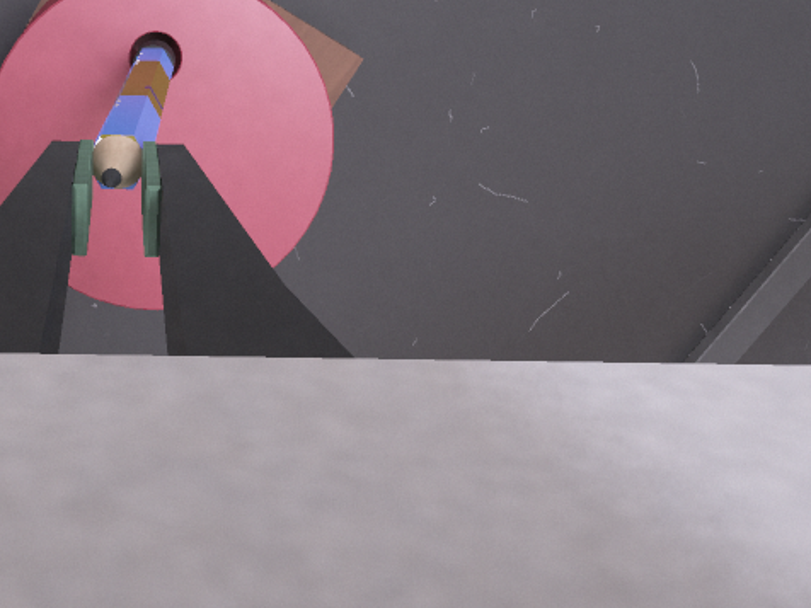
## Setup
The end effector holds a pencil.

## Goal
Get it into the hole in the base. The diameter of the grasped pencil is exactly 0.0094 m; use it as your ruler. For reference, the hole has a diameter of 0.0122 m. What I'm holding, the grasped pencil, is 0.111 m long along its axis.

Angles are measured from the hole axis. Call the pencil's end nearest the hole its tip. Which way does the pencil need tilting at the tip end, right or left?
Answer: Left
